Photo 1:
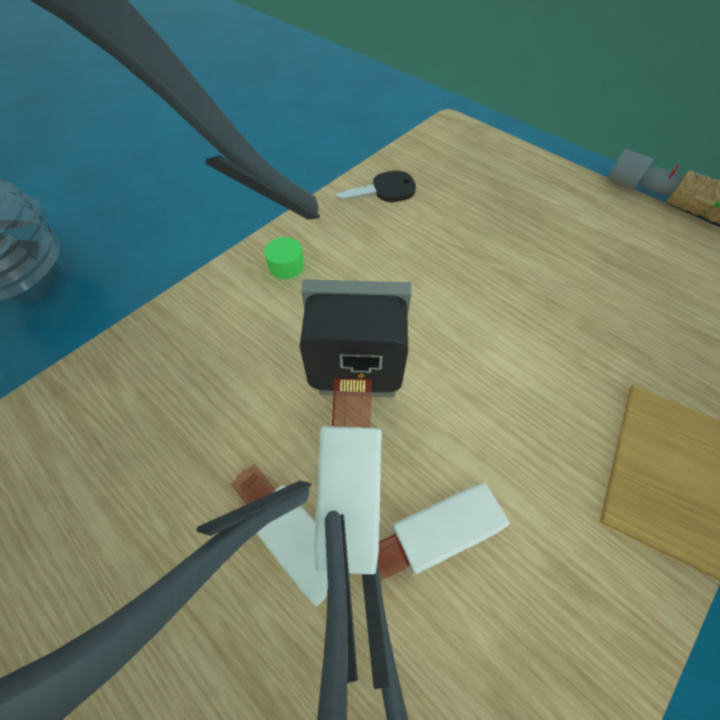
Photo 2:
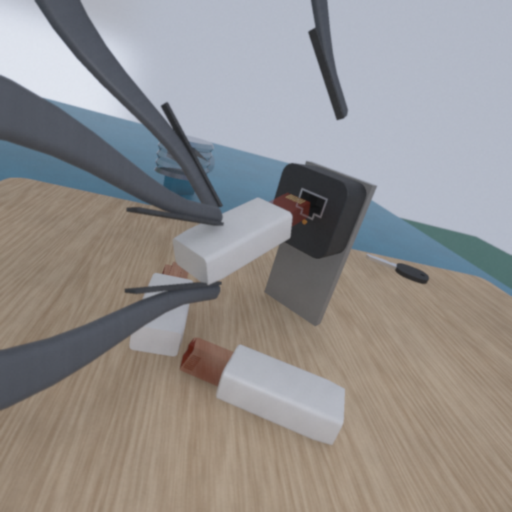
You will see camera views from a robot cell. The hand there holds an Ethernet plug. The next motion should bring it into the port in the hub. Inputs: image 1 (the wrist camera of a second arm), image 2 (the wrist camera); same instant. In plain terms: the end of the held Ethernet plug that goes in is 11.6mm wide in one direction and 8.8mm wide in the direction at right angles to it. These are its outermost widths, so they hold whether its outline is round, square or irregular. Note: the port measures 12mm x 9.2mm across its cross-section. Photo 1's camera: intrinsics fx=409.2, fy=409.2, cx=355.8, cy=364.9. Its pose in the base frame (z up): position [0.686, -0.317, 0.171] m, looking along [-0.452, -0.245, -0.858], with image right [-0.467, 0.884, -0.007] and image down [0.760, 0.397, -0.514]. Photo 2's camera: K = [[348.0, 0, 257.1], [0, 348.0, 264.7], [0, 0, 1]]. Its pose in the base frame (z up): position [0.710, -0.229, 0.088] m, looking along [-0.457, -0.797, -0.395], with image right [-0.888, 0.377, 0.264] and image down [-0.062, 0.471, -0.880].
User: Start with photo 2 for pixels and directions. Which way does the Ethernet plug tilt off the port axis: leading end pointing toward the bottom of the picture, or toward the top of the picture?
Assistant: Up

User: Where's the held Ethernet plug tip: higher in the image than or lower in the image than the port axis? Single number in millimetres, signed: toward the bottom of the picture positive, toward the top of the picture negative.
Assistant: 1

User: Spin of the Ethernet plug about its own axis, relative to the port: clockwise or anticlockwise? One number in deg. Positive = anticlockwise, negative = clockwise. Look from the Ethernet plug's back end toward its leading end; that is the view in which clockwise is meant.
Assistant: 1

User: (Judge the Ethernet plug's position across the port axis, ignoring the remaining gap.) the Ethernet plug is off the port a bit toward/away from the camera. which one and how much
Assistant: away, 3 mm

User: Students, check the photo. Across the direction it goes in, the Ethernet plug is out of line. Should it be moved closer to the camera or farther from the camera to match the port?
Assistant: Closer

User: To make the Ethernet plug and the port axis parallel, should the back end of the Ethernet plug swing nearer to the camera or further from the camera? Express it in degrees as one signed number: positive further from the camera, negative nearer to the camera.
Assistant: -8

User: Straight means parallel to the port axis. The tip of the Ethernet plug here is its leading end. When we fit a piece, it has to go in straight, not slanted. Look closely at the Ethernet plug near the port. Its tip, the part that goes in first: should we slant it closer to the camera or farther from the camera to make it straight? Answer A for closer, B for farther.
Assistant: B
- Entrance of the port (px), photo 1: [361, 362]
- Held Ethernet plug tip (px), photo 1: [353, 380]
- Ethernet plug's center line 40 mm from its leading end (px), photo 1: [348, 513]
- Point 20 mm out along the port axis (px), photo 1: [358, 419]
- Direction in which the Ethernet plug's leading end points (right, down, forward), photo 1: [0.04, -0.98, 0.20]
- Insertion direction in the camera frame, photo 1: [0.04, -0.86, 0.51]
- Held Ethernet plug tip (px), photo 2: [298, 204]
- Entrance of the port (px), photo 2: [311, 202]
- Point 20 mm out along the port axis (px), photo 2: [283, 203]
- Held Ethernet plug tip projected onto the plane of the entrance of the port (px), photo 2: [305, 204]
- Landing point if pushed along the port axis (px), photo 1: [354, 364]
